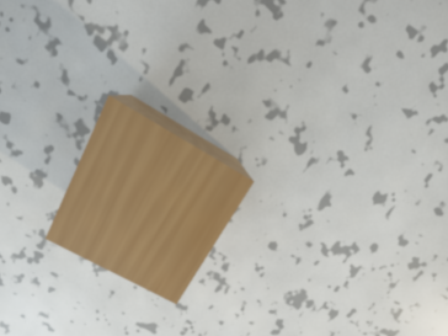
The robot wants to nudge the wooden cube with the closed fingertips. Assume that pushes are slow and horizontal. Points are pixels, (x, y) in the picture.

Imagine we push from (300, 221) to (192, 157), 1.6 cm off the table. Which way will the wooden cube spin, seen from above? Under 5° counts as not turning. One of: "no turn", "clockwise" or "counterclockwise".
counterclockwise

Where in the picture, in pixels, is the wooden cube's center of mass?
(152, 193)

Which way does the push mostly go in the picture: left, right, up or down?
left
